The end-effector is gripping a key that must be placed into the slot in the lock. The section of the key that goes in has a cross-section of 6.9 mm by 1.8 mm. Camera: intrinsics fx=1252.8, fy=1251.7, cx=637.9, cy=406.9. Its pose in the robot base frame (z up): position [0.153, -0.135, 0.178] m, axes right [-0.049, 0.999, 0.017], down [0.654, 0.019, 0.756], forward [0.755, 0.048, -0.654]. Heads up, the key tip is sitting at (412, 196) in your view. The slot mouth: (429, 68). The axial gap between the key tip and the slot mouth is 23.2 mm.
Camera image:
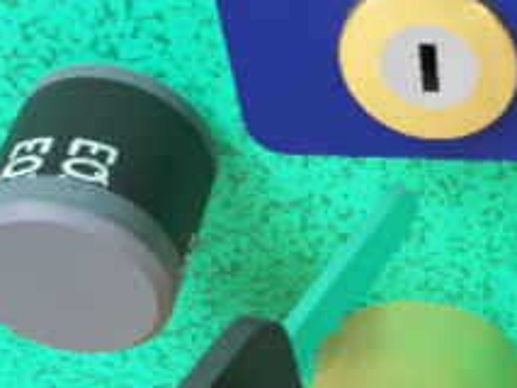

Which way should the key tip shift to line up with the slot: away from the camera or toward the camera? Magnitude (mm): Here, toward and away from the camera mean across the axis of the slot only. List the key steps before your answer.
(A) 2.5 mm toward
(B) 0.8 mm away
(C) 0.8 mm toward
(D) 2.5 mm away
Leading end at (412, 196), slot at (429, 68)
Gap along the axis ≈ 23.2 mm
Pushed straight in, it lands at (429, 84)
Its miss has a component of 15.7 px away from the camera
Scale that way ≈ 6.33 px/mm
Offset = 15.7 / 6.33 = 2.5 mm
So: A

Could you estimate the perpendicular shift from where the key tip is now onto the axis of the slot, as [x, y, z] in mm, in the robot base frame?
[-2.5, 0.1, 0.0]

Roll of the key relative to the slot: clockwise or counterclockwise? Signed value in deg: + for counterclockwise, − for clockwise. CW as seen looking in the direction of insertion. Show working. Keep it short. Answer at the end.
Across its leading end, its midline runs from (405, 195) to (418, 198)
Matched to the slot, that would run from (405, 194) to (418, 198)
So it's rolled about 2° counterclockwise
So: 2

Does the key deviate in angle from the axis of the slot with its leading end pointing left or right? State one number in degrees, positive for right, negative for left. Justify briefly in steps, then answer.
Leading end at (412, 196)
30 mm back along its center line: (286, 362)
If it were straight, that would be at (383, 380)
The difference has a component of 99.6 px left
At about 9.74 px/mm, that's 99.6 / 9.74 = 10.2 mm
Its tail end leans asin(10.2 / 30) = 20° that way, so its leading end points right
So: 20

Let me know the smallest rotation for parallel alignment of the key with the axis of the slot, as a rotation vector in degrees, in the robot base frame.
[-20, 1, 0]

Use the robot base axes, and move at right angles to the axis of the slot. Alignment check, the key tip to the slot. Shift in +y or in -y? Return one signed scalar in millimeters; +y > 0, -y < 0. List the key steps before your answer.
Move right ≈ -0.4 mm, along [0.20, 0.98, 0.00]
Move away from the camera ≈ -2.5 mm, along [0.98, -0.20, 0.00]
y: -0.4 × 0.98 + -2.5 × -0.2 = 0.1 mm
So: 0.1

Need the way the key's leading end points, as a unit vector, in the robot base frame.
[0.02, 0.34, -0.94]
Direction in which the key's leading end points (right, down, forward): [0.33, -0.69, 0.64]
